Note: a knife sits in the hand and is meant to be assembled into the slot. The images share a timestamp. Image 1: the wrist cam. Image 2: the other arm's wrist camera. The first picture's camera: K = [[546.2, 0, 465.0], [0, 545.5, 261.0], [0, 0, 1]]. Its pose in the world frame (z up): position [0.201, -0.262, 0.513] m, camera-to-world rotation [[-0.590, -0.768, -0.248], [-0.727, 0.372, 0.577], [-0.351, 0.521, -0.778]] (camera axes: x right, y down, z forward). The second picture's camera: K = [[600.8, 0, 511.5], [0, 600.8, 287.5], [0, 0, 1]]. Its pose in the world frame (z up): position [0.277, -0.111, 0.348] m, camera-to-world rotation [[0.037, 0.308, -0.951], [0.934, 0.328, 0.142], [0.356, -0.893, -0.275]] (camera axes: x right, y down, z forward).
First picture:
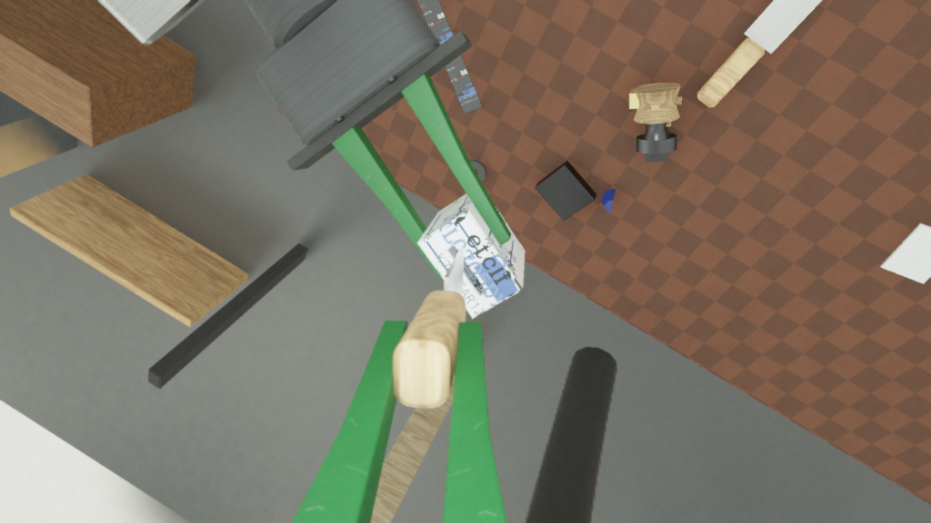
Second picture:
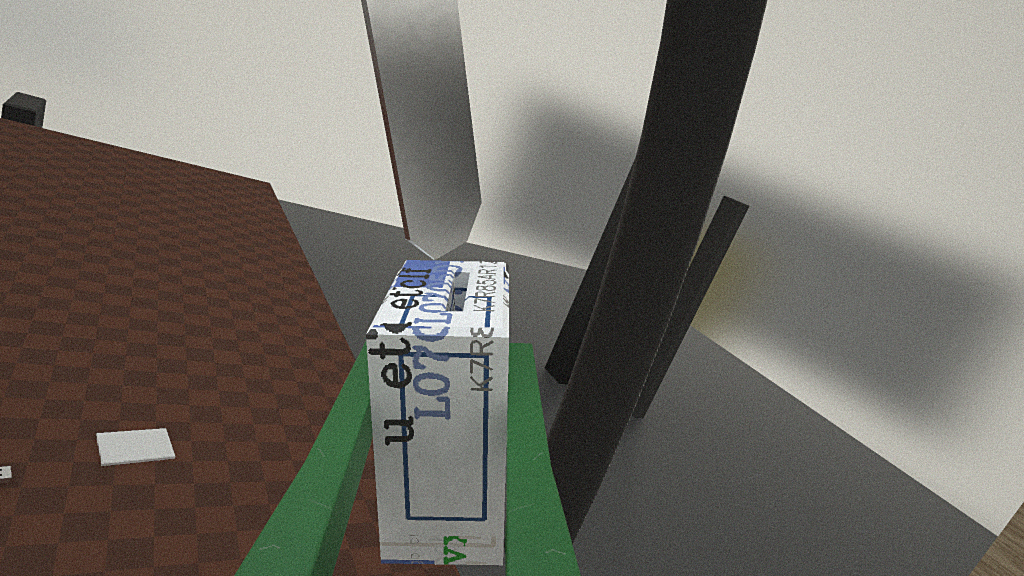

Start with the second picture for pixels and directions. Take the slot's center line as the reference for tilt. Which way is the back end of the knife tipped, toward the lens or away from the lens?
Toward the lens
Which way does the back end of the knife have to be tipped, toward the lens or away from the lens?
Away from the lens
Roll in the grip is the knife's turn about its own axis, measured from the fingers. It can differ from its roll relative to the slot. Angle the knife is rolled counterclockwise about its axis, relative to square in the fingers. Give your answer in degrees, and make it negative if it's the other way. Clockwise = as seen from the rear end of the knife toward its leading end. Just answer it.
-1
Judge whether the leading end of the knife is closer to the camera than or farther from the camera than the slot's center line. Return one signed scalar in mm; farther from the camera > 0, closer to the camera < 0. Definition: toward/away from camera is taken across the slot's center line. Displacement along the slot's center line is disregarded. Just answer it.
-3.7
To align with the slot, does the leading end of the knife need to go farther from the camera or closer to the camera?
Farther
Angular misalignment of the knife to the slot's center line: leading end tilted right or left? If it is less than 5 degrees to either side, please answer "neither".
Right
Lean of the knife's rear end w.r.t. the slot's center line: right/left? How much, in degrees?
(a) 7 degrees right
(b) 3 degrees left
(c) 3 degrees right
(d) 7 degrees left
d
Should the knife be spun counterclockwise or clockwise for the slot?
Counterclockwise
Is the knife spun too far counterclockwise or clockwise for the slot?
Clockwise
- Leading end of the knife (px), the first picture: [462, 272]
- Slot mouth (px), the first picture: [467, 271]
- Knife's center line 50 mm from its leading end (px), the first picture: [452, 297]
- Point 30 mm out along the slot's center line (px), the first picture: [459, 294]
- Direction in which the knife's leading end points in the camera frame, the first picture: [0.08, -0.18, 0.98]
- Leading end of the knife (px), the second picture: [450, 250]
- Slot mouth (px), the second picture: [458, 287]
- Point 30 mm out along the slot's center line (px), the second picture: [457, 171]
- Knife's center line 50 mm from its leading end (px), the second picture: [417, 30]
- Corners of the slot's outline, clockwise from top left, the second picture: [454, 268], [470, 269], [462, 310], [444, 309]
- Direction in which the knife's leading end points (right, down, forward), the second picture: [0.09, 0.89, 0.45]
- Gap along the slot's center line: 11.4 mm
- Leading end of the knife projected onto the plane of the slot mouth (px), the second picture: [451, 292]
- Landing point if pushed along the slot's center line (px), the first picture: [465, 264]
